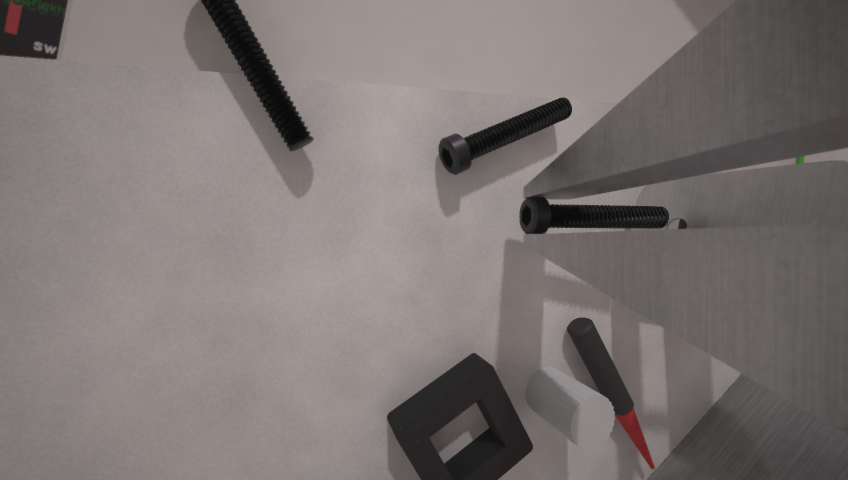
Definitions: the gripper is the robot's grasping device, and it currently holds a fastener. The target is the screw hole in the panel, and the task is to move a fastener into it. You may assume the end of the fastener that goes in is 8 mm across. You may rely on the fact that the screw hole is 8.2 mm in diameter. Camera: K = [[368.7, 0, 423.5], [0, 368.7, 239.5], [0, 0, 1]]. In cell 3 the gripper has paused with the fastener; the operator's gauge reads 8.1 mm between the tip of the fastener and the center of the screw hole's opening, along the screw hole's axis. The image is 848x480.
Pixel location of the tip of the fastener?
(660, 217)
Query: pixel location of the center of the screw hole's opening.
(675, 229)
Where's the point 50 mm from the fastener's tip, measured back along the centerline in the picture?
(527, 215)
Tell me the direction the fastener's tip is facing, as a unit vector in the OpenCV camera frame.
[0.98, 0.00, 0.18]
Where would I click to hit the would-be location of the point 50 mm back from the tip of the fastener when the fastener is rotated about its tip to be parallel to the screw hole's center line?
(545, 180)
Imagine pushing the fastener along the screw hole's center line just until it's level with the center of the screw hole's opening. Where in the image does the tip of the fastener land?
(676, 222)
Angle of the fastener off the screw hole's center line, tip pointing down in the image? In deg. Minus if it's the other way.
-14
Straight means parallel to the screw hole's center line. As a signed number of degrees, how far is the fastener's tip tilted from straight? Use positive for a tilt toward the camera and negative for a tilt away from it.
+6°
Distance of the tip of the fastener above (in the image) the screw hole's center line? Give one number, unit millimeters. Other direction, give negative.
2.2
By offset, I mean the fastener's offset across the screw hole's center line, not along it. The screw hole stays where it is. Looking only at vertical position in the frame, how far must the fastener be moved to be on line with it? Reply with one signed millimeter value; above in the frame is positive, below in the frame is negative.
-2.2 mm
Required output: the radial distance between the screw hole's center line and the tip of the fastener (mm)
2.3 mm
